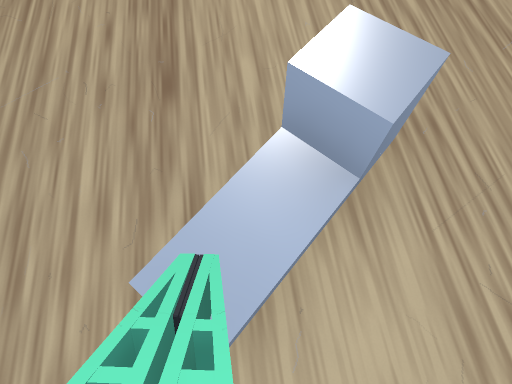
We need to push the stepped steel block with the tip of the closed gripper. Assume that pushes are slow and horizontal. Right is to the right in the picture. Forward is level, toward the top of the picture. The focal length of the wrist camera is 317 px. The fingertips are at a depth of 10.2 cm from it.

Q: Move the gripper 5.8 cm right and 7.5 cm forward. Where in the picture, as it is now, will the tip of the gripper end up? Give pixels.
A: [352, 90]

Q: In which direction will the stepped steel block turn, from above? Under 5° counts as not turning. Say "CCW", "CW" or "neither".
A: neither

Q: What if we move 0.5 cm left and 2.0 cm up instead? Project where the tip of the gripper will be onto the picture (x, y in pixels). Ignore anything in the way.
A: [168, 256]
